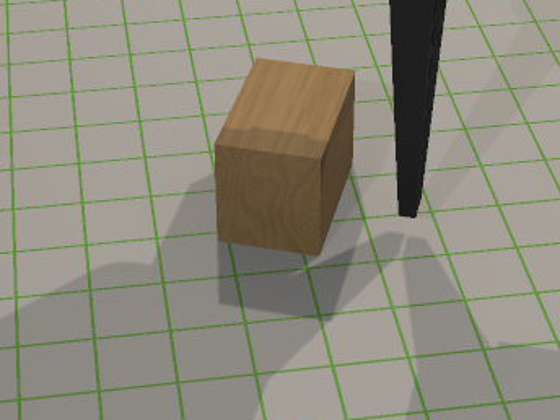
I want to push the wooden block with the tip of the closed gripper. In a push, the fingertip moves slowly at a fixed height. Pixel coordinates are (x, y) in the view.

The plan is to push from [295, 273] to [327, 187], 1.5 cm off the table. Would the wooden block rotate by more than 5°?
Yes.
